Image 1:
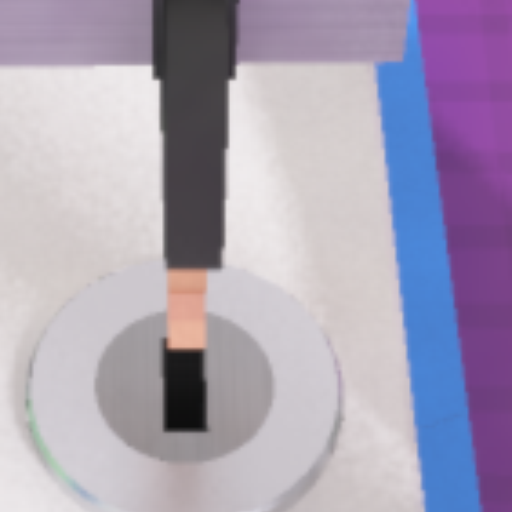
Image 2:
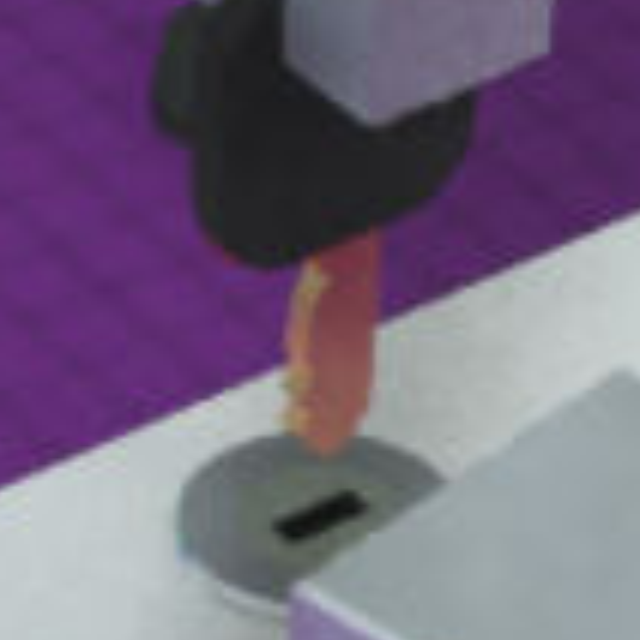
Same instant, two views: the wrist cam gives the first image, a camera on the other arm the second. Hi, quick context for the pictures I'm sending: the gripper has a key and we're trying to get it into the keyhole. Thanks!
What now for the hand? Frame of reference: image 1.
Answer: It's lined up and straight, so guide it straight in.

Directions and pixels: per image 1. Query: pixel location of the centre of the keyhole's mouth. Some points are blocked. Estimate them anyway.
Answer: [184, 384]

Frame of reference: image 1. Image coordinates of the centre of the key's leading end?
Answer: [185, 330]

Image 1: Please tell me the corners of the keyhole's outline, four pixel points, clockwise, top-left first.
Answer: [161, 338], [204, 338], [208, 431], [163, 432]

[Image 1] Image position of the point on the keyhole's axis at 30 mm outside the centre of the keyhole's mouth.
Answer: [189, 131]

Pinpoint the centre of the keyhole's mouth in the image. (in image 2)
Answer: [320, 517]

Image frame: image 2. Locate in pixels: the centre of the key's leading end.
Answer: [322, 444]

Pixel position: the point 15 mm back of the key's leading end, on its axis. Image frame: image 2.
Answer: [329, 283]

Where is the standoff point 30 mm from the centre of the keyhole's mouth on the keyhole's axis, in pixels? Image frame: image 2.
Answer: [334, 195]

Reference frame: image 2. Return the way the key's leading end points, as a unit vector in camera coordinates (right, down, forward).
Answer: [-0.03, 0.64, 0.77]

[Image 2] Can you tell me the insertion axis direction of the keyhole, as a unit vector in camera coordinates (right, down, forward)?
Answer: [-0.03, 0.64, 0.77]

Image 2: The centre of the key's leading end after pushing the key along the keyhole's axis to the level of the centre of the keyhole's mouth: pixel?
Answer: [319, 518]

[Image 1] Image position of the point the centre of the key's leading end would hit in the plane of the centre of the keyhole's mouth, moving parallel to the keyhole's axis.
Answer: [184, 385]
